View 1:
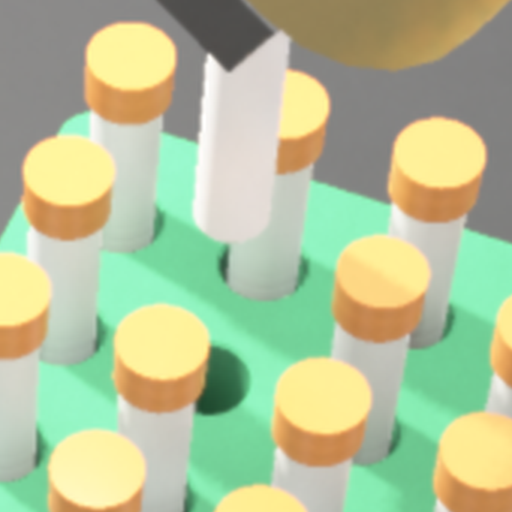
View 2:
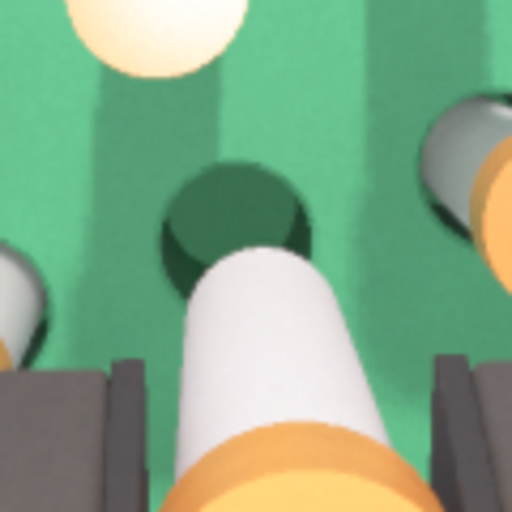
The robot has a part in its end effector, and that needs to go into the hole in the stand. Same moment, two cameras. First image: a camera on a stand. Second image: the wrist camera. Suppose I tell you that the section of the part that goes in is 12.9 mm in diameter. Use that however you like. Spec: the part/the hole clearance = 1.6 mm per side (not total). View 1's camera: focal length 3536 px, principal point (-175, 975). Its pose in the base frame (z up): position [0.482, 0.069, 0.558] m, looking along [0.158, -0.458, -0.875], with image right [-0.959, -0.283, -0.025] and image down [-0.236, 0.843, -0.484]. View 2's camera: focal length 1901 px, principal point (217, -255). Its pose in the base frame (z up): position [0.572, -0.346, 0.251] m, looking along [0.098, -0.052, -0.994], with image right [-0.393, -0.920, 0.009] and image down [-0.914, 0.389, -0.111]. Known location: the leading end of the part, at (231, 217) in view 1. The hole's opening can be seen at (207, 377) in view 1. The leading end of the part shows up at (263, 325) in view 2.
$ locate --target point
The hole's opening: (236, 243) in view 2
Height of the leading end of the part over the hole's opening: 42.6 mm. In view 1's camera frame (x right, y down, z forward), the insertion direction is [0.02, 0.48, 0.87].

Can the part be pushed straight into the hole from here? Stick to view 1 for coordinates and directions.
Not yet. Shift the part 1.1 mm left. Then push it straight in.
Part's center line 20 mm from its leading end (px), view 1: (239, 136)
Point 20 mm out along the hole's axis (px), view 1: (214, 306)
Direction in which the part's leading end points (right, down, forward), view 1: [0.03, 0.48, 0.87]
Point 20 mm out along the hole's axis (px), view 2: (240, 275)
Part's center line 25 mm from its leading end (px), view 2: (272, 392)
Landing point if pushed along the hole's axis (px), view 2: (249, 248)
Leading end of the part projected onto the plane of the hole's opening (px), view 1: (213, 374)
